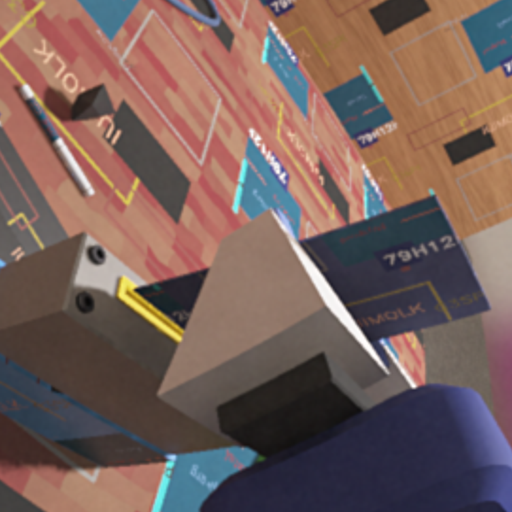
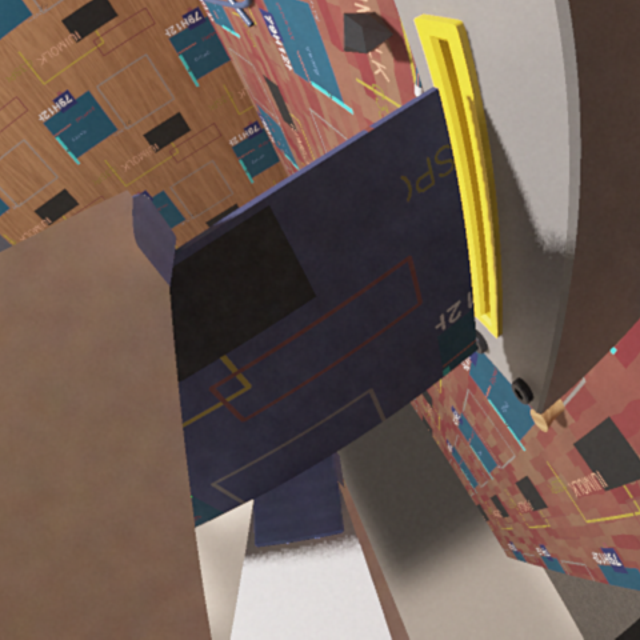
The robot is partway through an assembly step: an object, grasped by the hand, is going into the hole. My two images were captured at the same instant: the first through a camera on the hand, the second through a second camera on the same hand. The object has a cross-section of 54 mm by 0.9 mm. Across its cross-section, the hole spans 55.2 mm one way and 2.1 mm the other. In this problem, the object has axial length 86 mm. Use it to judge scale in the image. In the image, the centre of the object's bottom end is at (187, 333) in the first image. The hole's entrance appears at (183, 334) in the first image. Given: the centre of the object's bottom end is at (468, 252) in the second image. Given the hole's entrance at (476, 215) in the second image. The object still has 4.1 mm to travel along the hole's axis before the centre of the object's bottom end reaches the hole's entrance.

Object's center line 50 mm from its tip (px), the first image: (339, 297)
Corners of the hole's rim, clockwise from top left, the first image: (128, 288), (230, 367), (229, 372), (127, 294)
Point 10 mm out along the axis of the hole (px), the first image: (209, 327)
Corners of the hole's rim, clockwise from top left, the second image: (434, 43), (446, 46), (488, 321), (482, 315)
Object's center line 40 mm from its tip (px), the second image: (241, 408)
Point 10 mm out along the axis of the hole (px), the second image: (426, 251)
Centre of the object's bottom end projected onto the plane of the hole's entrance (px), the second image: (487, 237)
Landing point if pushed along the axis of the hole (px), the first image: (176, 336)
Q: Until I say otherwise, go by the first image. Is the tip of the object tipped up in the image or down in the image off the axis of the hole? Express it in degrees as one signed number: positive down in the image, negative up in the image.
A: -4
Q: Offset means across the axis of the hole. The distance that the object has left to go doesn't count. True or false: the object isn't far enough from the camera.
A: True
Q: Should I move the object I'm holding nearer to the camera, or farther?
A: I should move it farther.
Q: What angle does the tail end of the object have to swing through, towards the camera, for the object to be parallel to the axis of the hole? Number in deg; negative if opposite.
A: -1
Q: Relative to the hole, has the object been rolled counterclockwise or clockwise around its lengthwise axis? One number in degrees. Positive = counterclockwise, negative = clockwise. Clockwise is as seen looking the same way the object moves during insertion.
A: 1
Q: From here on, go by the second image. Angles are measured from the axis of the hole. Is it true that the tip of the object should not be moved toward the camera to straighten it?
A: No
